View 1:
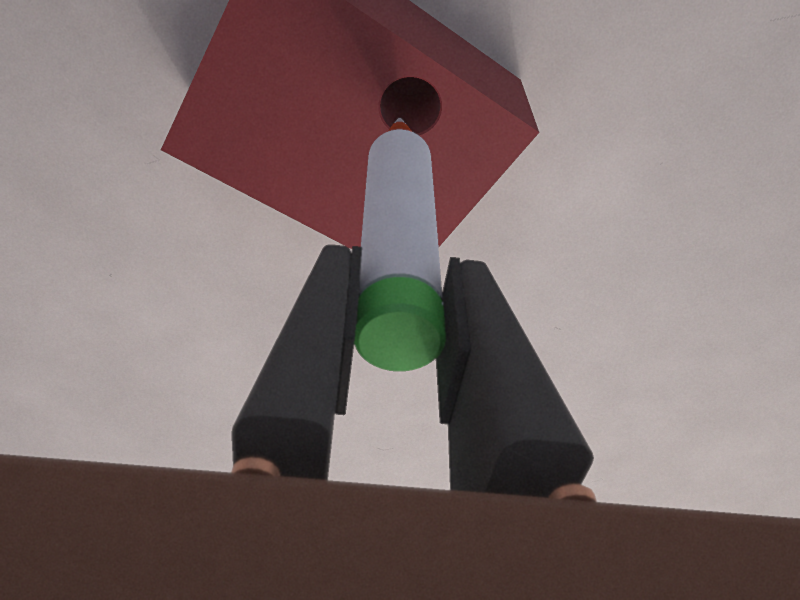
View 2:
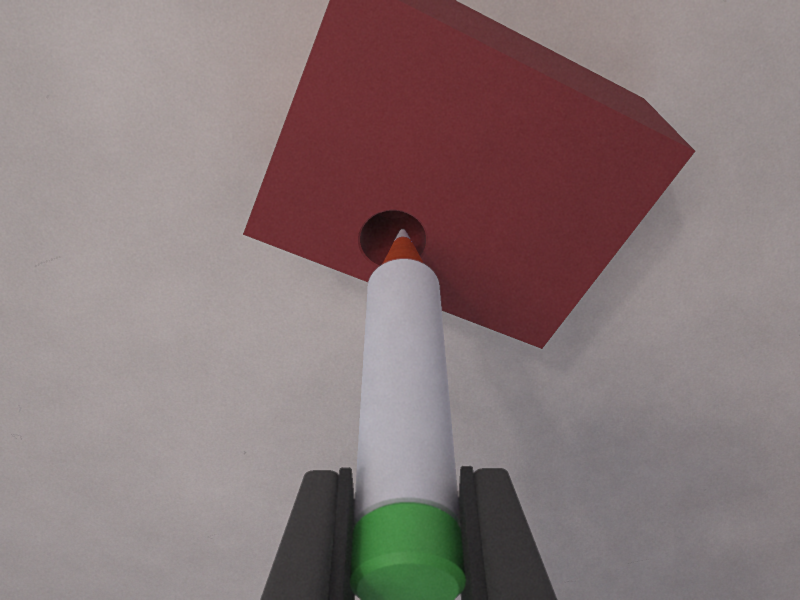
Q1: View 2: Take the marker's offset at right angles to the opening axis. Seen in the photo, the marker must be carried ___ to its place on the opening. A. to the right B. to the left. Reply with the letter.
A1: B
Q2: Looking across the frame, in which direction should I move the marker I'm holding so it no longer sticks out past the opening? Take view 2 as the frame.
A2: To the left.
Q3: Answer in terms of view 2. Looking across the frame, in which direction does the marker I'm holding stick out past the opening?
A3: To the right.
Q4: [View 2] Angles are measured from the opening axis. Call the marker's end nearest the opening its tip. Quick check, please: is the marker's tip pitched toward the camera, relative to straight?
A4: Yes
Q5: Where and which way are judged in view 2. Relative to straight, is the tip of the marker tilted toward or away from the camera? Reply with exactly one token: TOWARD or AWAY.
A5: TOWARD
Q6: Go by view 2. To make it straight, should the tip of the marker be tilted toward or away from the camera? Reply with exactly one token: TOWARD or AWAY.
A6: AWAY
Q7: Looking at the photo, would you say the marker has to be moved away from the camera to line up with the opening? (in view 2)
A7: Yes
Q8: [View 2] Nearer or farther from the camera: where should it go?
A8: farther
